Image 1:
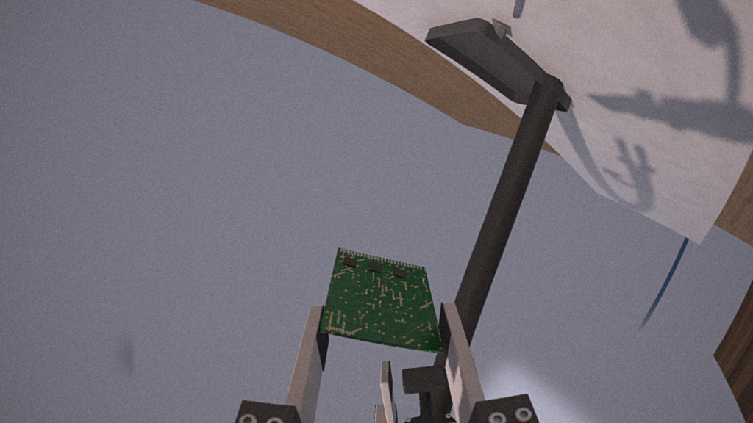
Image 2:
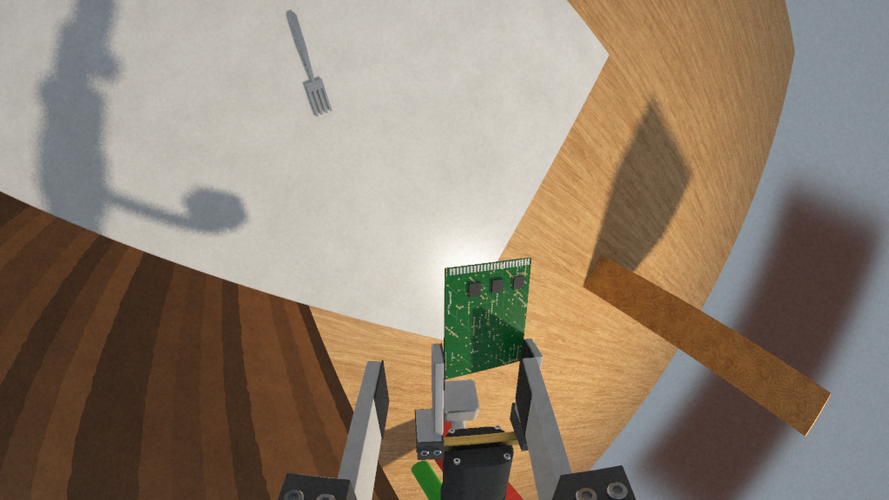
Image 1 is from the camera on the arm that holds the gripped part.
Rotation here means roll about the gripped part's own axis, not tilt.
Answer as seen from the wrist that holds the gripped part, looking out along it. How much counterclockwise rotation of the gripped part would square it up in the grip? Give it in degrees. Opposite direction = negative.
16

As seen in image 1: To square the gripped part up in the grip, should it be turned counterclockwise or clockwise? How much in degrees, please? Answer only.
counterclockwise, 16 degrees

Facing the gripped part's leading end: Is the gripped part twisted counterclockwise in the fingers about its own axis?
yes

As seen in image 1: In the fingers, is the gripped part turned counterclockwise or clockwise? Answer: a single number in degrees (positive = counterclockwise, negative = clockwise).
-16
